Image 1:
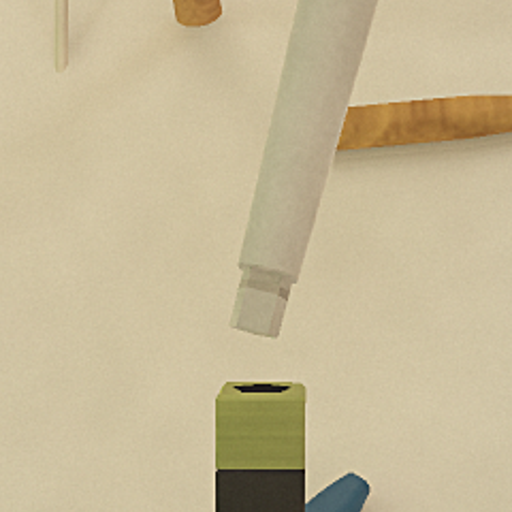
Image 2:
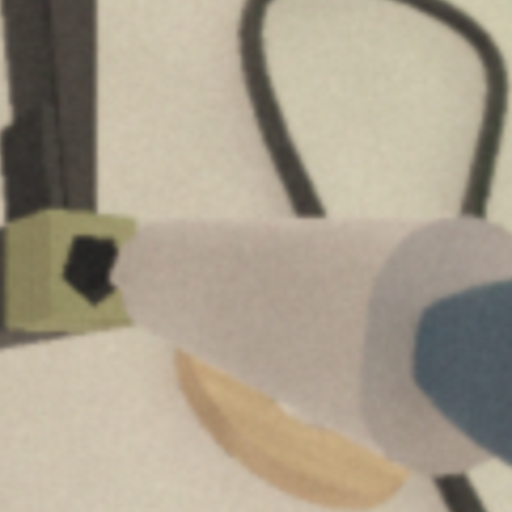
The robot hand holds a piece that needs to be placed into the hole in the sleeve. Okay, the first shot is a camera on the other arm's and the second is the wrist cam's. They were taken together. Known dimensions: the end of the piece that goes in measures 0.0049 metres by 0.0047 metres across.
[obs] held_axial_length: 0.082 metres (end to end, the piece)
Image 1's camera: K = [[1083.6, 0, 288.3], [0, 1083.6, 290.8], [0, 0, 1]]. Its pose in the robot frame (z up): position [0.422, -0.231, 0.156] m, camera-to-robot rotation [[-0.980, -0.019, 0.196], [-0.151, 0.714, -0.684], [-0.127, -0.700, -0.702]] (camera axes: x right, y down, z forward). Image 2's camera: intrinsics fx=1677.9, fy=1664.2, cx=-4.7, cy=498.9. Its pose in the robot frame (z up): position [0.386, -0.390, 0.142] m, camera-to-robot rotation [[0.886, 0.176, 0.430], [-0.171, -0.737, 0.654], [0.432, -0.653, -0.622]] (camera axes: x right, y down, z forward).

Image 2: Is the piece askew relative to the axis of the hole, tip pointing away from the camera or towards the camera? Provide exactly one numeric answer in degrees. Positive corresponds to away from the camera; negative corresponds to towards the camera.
+16

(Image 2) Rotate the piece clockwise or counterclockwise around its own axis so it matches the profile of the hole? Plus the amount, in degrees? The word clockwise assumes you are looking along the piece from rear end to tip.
0°

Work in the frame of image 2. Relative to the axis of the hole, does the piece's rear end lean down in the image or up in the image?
down

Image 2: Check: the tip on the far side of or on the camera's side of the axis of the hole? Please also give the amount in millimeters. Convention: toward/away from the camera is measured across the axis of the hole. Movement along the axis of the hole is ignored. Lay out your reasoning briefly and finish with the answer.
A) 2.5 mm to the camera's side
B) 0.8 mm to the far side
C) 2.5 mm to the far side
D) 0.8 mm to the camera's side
Image 2: tip at (141, 270), hole at (94, 268)
Image 1: tip at (252, 331), hole at (262, 388)
Let g be the gap along the axis, d the offset away from image 2's camera, and s the offset downward in image 2
s ≈ 1.0 mm
In image 2 it looks 3.3 mm out along the axis: 0.5 g + 0.86 d - 0.01 s = 3.3
In image 1 it looks 5.4 mm out along the axis: 0.99 g - 0.03 d + 0.16 s = 5.4
Solving: g = 5.3 mm, d = 0.8 mm
Final answer: B
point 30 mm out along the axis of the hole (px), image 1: (263, 71)
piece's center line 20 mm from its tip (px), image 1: (303, 135)
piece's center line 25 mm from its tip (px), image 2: (261, 300)
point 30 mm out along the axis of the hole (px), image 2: (338, 206)
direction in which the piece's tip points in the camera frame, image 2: [-0.20, -0.20, 0.96]
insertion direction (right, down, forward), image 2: [-0.44, 0.00, 0.90]
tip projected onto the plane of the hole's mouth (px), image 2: (105, 279)
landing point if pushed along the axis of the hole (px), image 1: (252, 386)

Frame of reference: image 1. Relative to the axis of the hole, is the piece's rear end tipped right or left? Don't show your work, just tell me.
right

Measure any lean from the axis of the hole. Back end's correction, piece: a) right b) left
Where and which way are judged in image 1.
b
